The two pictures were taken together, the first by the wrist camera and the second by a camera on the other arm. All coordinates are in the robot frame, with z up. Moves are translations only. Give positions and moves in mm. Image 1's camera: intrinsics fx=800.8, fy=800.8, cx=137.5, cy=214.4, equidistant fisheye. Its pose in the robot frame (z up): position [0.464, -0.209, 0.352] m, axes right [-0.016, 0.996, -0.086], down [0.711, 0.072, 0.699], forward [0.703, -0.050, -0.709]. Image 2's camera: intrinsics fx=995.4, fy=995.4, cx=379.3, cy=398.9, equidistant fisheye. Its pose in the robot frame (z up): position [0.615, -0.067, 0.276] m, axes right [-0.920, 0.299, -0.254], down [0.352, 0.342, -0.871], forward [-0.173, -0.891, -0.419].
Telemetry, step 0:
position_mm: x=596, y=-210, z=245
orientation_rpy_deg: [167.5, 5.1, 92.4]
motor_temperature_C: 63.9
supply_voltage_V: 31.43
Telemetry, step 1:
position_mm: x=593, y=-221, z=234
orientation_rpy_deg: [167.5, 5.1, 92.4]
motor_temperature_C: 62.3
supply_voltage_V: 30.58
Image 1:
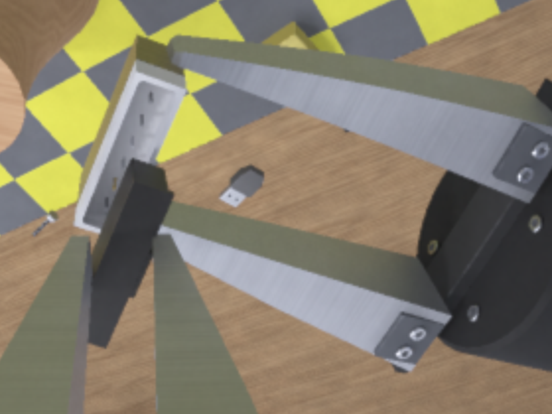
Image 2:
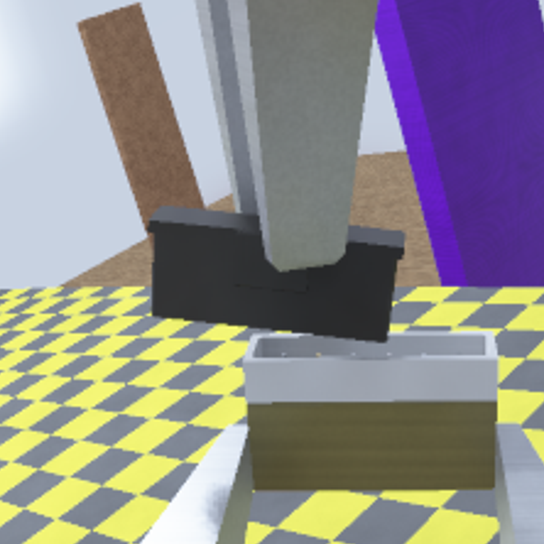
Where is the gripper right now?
x=593, y=-221, z=234
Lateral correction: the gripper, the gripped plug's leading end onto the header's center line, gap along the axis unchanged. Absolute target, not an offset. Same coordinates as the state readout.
x=577, y=-219, z=230
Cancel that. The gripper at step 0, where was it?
x=596, y=-210, z=245
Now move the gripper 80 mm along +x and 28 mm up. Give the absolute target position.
x=673, y=-221, z=262
